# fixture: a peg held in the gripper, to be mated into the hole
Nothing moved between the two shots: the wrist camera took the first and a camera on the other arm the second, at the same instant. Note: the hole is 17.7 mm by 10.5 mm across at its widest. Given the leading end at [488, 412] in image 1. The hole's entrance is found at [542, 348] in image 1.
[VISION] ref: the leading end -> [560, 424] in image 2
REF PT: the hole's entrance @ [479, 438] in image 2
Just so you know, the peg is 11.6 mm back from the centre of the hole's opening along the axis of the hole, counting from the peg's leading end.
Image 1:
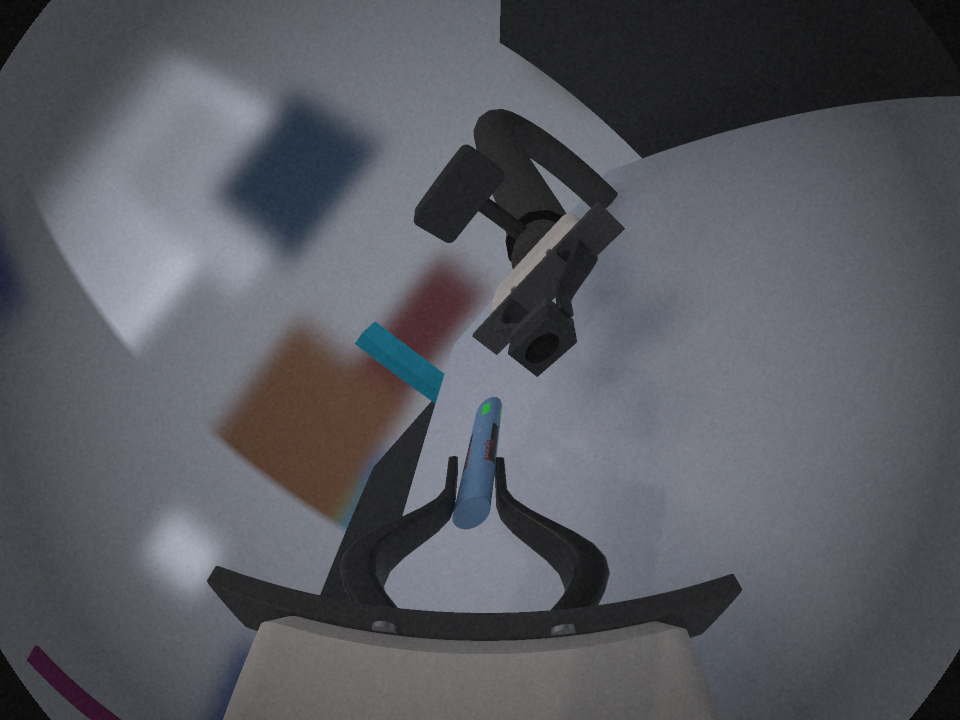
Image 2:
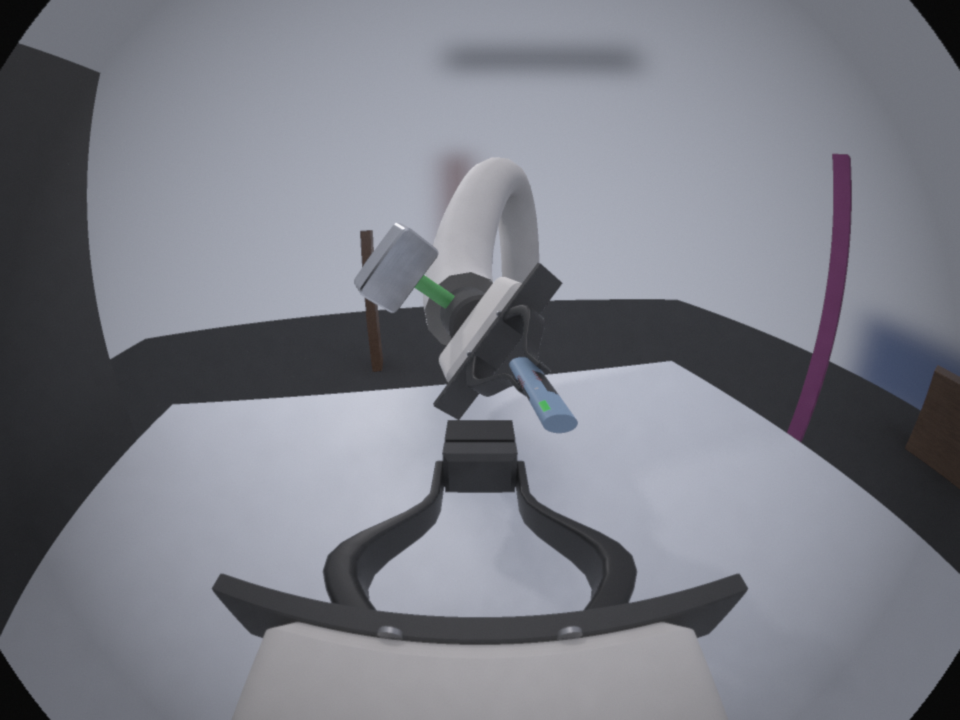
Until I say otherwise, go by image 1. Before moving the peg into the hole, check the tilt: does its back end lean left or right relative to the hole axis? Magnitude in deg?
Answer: Right, 2 deg
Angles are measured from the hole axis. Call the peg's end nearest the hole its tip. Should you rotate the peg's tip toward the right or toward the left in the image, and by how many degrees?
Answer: Toward the right, 2°
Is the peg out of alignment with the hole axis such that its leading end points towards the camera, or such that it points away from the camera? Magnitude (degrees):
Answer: Away, 10 deg
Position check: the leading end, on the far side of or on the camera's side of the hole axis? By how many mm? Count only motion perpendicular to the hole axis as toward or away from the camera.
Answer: Far side, 29 mm
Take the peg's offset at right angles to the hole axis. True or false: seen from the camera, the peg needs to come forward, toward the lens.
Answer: True
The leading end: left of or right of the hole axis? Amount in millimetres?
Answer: Left, 19 mm
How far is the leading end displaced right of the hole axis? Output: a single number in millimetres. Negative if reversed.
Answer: -19
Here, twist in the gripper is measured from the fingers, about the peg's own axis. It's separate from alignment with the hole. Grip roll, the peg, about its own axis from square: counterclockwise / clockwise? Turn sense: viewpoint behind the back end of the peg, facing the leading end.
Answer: Clockwise
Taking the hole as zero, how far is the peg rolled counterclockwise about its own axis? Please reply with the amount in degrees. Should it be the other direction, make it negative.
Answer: +12
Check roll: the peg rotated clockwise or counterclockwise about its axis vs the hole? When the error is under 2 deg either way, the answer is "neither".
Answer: Counterclockwise
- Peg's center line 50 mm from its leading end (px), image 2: [528, 373]
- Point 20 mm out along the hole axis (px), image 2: [479, 413]
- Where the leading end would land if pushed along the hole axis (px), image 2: [566, 438]
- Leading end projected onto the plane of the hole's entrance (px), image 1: [492, 396]
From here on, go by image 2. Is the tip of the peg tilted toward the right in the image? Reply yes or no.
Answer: yes
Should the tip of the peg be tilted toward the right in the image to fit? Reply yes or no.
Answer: no
